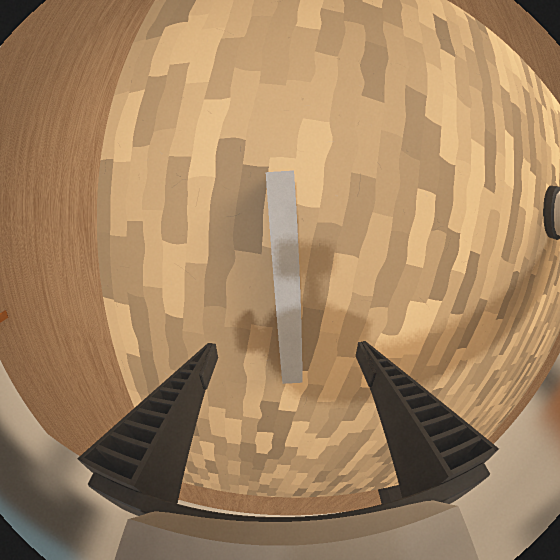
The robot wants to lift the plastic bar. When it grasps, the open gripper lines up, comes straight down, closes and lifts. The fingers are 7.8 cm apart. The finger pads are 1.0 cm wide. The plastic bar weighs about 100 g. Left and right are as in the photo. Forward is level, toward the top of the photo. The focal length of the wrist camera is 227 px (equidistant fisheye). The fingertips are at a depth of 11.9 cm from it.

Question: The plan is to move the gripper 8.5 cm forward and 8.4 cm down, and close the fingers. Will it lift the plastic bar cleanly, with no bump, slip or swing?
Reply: Yes
